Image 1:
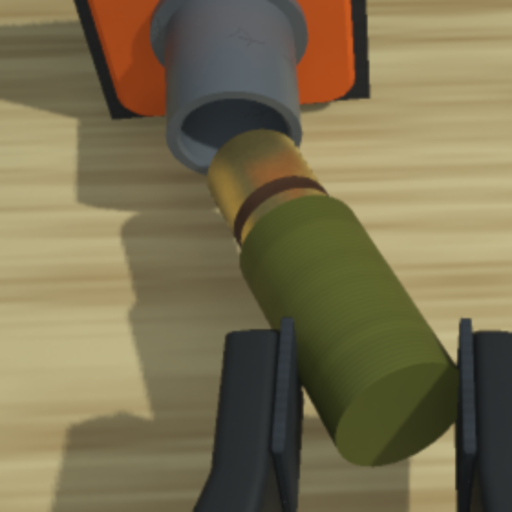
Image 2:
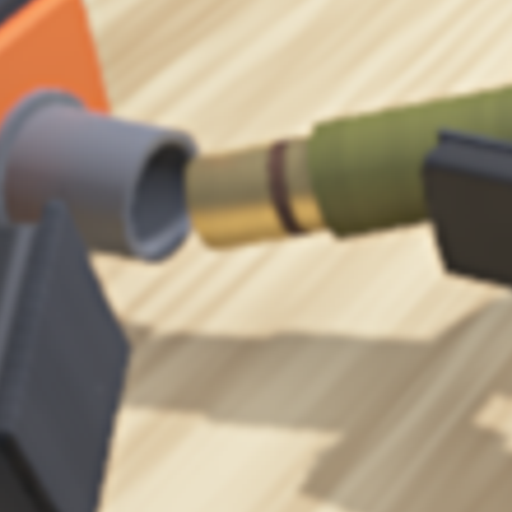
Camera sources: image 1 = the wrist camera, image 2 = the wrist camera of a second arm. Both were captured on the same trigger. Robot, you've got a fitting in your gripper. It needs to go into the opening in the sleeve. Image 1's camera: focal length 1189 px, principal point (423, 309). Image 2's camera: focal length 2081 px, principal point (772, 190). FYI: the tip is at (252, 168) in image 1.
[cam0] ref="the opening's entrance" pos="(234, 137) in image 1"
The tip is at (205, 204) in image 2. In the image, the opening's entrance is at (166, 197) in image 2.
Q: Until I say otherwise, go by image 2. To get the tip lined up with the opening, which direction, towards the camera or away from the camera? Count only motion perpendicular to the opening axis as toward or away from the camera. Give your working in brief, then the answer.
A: Image 2: tip at (205, 204), opening at (166, 197)
Image 1: tip at (252, 168), opening at (234, 137)
Let g be the gap along the axis, d the offset away from image 2's camera, and s the offset downward in image 2
s ≈ -0.1 mm
In image 2 it looks 4.9 mm out along the axis: 0.85 g + 0.53 d = 4.9
In image 1 it looks 2.1 mm across the axis (right is positive): 0.82 d - 0.58 s = 2.1
Solving: g = 4.2 mm, d = 2.5 mm
=> towards
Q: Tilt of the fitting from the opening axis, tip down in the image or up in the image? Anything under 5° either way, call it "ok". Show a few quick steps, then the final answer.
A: Tip at (205, 204)
20 mm back along its center line: (354, 176)
If it were straight, that would be at (344, 232)
The difference has a component of 57.5 px up in the image
At about 7.95 px/mm, that's 57.5 / 7.95 = 7.2 mm
Its back end leans asin(7.2 / 20) = 21° that way, so its tip points down in the image
=> down
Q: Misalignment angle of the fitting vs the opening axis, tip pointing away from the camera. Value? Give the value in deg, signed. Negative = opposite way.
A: -7
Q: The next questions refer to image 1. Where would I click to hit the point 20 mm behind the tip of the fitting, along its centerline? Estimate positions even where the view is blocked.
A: (309, 263)
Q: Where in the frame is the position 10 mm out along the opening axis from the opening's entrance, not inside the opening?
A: (237, 197)
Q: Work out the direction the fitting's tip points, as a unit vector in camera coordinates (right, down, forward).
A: [-0.44, -0.65, 0.62]
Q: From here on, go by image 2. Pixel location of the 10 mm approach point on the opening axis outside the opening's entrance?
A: (235, 211)
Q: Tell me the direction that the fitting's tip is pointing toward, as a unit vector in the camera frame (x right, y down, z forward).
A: [-0.98, 0.18, 0.12]
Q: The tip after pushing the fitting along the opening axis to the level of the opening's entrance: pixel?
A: (176, 198)
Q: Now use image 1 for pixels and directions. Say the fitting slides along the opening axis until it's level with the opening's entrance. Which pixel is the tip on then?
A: (250, 143)
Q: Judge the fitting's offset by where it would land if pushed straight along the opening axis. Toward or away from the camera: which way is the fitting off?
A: Away from the camera
